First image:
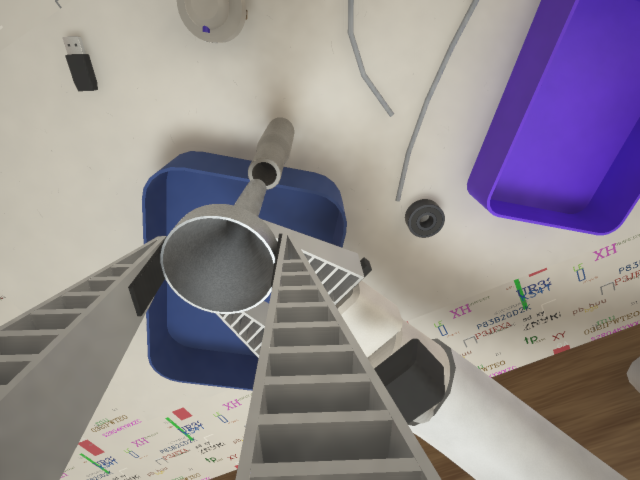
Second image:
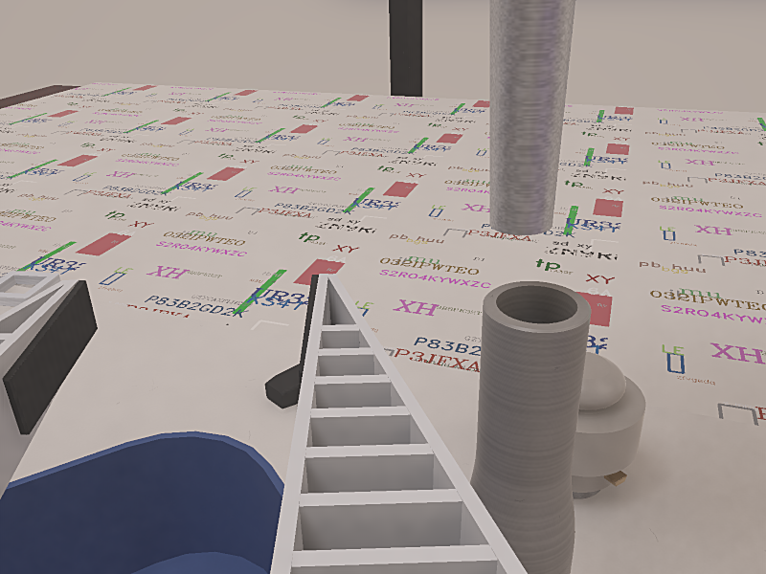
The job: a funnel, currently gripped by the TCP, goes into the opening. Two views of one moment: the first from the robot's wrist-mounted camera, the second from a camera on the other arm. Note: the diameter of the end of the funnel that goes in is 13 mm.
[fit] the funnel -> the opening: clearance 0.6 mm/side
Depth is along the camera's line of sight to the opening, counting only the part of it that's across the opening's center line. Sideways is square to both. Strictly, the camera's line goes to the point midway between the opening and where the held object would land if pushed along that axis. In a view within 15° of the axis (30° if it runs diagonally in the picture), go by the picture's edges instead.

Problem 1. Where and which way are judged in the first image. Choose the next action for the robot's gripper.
Shift the funnel 1 mm right and 4 mm closer to the camera. Then slide it straight in.

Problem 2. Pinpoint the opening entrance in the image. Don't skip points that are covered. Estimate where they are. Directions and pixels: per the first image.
(264, 174)

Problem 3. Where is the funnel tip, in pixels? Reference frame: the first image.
(256, 188)

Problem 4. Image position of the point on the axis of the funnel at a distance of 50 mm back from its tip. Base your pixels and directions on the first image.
(237, 228)

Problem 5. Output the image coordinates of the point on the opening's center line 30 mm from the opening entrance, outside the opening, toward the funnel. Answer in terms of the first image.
(257, 192)

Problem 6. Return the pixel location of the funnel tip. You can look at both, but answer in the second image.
(520, 224)

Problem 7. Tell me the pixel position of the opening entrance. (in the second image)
(536, 303)

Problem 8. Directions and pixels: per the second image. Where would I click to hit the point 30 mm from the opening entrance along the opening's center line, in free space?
(550, 137)

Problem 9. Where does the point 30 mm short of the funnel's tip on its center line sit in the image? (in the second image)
(530, 35)

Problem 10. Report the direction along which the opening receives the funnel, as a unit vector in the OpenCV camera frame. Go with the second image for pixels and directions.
[0.03, 0.89, 0.45]

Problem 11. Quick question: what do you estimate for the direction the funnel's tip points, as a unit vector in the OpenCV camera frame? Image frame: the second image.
[0.04, 0.90, 0.44]

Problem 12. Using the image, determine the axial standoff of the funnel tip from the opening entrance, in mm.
15 mm

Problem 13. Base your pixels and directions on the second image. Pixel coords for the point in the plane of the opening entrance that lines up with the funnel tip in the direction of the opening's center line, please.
(515, 304)

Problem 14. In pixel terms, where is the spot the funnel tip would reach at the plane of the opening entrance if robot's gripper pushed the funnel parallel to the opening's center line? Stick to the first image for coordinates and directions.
(260, 179)
